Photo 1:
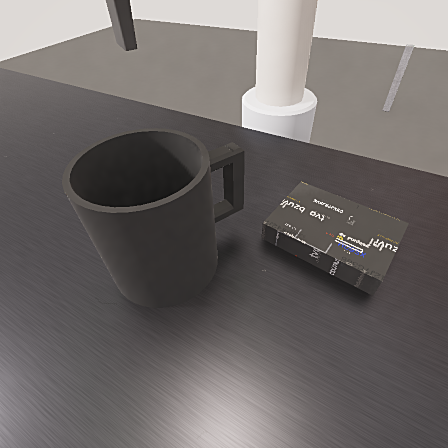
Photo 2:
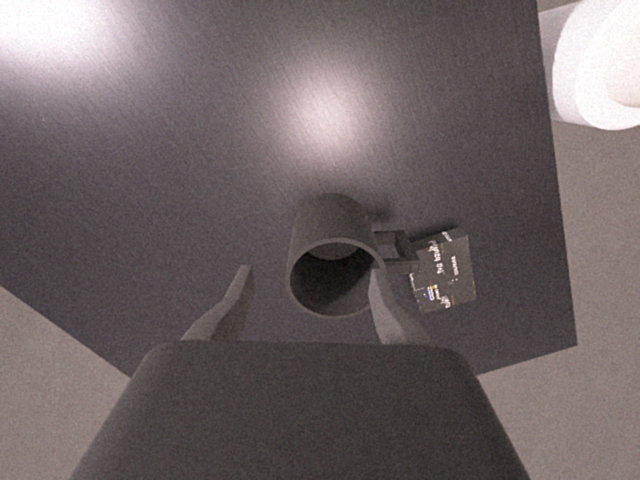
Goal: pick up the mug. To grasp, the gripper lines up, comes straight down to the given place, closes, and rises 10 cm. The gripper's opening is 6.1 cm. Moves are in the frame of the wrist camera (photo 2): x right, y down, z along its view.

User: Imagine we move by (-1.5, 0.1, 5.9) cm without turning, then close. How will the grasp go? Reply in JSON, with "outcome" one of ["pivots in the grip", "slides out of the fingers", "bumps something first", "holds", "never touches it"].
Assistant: {"outcome": "holds"}

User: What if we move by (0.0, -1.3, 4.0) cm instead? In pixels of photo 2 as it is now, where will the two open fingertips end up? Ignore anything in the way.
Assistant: (267, 251) and (359, 254)

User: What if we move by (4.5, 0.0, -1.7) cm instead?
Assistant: (341, 284) and (471, 287)

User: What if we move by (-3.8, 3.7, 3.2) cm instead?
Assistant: (206, 330) and (302, 332)

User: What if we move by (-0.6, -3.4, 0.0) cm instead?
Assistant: (243, 215) and (359, 219)

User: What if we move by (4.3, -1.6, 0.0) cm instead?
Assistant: (336, 249) and (451, 252)

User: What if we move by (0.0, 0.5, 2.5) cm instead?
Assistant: (263, 281) and (362, 283)

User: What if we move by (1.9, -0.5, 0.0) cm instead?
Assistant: (289, 269) and (404, 272)

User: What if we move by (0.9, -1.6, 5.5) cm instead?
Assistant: (284, 246) and (368, 249)
